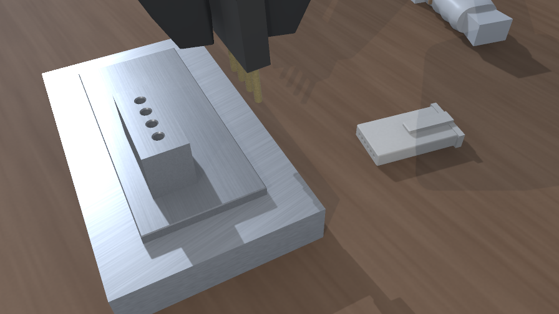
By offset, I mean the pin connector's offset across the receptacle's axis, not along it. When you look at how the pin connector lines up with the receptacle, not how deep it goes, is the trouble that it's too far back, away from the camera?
Yes

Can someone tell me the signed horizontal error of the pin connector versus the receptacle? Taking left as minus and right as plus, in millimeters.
+25.5 mm

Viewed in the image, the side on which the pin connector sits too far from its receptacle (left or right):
Right

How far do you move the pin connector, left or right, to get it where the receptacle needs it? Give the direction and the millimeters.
25.5 mm left

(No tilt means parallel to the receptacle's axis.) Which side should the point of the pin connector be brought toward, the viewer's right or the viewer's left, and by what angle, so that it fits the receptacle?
The viewer's left, 3°

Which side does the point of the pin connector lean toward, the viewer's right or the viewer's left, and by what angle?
The viewer's right, 3°
